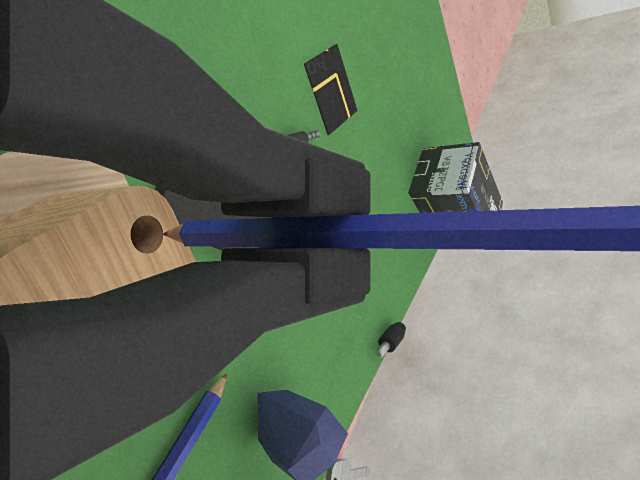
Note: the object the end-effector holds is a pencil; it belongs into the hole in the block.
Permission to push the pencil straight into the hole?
Yes. It's lined up and straight, so guide it straight in.
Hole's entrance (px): (147, 234)
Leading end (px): (164, 233)
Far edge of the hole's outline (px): (163, 234)
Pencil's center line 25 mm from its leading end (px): (232, 233)
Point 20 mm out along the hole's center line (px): (197, 233)
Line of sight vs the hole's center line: 36 degrees
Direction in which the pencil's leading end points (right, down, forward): [-0.81, 0.00, 0.58]
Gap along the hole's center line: 7 mm
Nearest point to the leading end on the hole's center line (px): (163, 234)
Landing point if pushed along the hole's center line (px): (148, 234)
